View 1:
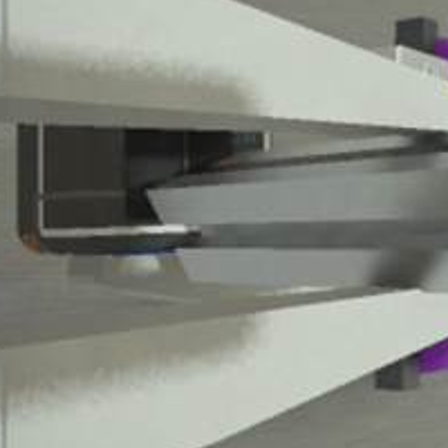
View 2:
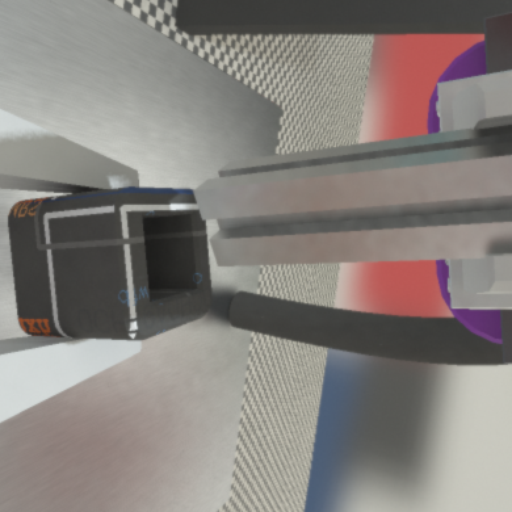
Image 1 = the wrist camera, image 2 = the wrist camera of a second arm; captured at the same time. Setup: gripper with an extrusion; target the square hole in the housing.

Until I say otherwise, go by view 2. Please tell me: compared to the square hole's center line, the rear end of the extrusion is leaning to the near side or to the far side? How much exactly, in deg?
0°
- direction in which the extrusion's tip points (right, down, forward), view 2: [-0.90, 0.05, 0.44]
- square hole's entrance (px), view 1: (183, 169)
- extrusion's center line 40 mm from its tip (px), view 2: (447, 192)
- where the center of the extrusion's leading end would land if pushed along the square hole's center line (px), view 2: (172, 216)
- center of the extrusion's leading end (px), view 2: (224, 212)
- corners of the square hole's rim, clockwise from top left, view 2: (145, 215), (194, 213), (200, 288), (152, 302)
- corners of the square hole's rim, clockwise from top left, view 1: (126, 117), (234, 123), (235, 217), (127, 220)
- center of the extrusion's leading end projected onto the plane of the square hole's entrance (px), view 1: (181, 216)
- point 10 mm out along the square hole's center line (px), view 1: (213, 166)
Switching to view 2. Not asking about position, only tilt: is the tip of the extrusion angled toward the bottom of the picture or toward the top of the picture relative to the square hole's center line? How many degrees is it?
0°
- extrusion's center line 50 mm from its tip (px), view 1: (421, 207)
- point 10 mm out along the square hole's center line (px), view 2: (217, 252)
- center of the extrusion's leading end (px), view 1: (217, 215)
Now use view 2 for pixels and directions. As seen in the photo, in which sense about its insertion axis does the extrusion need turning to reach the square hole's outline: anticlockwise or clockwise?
clockwise
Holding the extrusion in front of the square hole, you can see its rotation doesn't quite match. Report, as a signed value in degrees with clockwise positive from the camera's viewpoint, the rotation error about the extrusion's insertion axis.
-23 degrees
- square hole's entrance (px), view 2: (175, 254)
